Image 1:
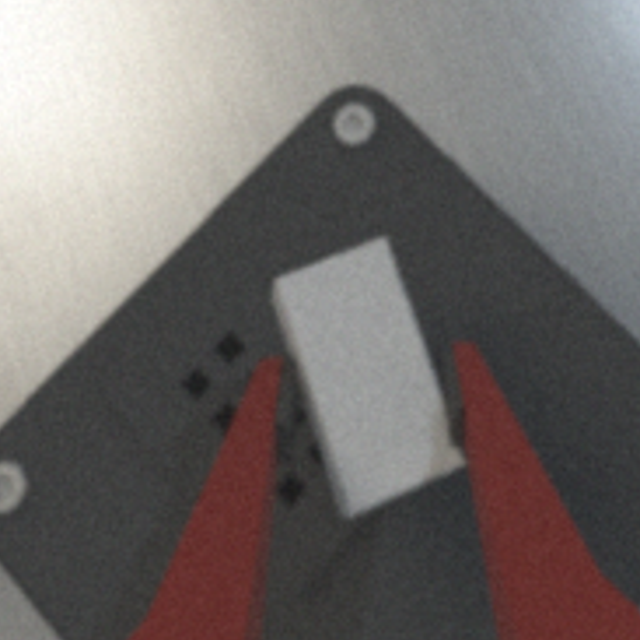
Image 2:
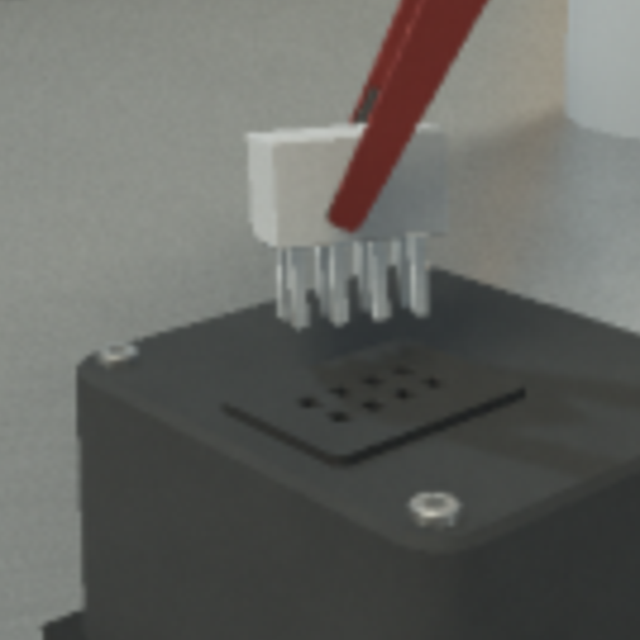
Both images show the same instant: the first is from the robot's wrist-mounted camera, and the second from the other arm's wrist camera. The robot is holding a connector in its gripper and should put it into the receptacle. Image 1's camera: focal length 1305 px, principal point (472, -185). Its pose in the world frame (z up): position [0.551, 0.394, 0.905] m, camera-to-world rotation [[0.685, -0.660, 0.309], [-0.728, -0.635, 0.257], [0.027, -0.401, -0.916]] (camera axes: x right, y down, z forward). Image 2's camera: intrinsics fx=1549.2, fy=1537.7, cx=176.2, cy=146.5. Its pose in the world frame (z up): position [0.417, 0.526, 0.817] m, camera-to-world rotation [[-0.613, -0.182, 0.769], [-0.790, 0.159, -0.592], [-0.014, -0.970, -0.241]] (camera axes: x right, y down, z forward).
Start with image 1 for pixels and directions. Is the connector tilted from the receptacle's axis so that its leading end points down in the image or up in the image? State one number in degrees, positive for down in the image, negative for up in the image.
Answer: 4

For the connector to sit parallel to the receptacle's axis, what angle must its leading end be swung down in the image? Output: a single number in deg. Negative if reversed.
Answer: -4

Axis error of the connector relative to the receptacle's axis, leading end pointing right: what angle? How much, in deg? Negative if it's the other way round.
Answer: -7

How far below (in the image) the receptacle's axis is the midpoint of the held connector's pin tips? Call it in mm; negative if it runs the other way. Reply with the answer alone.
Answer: -2.9

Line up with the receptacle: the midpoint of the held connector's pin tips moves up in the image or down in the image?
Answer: down

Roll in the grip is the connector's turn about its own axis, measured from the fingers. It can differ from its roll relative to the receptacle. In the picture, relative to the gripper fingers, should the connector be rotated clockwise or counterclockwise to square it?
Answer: It should be rotated clockwise.

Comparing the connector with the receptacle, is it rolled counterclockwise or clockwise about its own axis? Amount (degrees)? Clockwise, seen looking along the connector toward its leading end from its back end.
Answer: 25° clockwise

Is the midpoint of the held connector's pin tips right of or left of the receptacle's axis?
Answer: right

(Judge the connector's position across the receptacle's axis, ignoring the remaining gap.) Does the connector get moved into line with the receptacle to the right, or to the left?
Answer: left
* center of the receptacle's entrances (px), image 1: (259, 417)
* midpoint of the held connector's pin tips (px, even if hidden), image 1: (351, 389)
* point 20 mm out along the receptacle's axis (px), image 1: (234, 421)
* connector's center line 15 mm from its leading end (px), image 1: (362, 377)
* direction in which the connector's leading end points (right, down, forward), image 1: [-0.15, 0.46, 0.88]
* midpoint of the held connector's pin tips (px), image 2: (353, 315)
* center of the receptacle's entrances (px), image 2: (374, 391)
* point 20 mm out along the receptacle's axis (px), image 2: (377, 227)
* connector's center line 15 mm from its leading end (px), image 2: (347, 195)
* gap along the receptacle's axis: 5.5 mm
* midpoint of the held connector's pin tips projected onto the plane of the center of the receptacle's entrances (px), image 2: (353, 357)
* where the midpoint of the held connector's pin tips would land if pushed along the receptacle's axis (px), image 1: (354, 389)

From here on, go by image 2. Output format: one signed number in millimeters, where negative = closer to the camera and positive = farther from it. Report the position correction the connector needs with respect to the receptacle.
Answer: -10.5

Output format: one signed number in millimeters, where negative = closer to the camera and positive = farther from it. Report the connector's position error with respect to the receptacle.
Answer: 10.5
